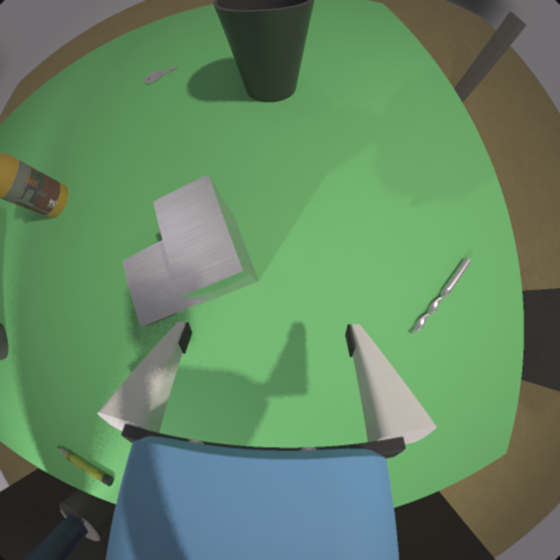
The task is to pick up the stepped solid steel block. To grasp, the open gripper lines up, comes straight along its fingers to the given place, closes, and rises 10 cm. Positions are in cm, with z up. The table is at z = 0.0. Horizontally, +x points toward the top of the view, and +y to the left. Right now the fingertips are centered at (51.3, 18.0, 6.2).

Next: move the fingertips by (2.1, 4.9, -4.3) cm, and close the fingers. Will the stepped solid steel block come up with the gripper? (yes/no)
no
